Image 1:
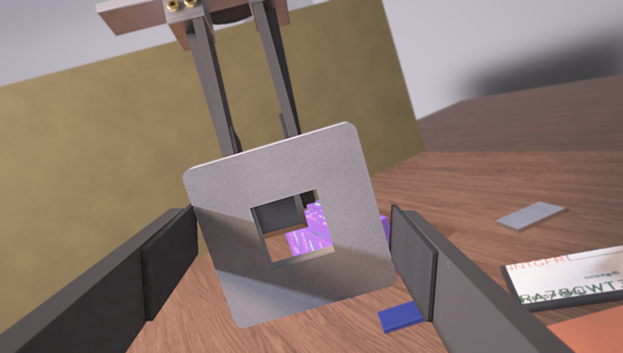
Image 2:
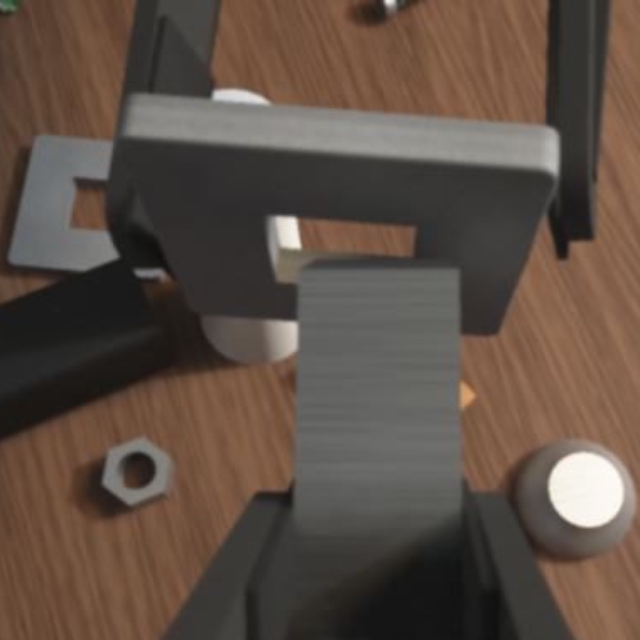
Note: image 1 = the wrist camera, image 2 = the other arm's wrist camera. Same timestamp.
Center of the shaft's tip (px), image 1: [271, 207]
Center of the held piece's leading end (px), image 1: [293, 224]
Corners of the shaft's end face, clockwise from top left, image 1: [241, 190], [288, 177], [301, 223], [254, 236]
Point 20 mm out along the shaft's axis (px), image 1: [267, 216]
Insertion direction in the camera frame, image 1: [-0.05, -0.05, 1.00]
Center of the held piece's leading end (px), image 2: [341, 256]
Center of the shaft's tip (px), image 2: [380, 278]
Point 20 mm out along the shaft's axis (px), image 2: [380, 135]
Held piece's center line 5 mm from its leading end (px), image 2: [344, 224]
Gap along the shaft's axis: 5 mm
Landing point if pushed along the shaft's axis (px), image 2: [341, 292]
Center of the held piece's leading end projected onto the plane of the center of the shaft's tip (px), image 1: [293, 221]

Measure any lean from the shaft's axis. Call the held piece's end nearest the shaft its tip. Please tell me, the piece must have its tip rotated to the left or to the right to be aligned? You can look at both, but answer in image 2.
To the right.

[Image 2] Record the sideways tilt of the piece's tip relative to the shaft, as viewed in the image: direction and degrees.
Left, 4°

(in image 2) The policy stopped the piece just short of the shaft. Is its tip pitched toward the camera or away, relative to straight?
Its tip is pitched toward the camera.

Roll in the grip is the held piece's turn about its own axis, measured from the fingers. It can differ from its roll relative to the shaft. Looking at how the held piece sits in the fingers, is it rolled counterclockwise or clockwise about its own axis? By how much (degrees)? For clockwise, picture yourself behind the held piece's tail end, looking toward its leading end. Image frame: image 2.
17 degrees counterclockwise

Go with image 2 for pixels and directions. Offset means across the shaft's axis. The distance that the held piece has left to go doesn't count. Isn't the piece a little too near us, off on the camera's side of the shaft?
No

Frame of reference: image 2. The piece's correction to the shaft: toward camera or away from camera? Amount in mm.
Toward camera, 7 mm.

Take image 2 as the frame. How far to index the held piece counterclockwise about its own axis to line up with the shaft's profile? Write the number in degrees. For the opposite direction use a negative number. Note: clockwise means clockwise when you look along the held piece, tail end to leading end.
-2

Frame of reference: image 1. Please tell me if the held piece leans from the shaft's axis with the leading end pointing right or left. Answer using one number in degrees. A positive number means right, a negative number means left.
2
